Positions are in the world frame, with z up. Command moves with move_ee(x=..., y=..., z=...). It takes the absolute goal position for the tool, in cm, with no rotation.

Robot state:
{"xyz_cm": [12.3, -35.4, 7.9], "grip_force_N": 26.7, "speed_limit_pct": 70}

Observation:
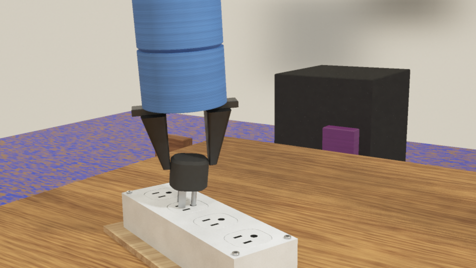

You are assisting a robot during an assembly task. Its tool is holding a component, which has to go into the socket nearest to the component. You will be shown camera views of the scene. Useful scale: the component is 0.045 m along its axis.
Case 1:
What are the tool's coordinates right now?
[12.3, -35.4, 7.9]
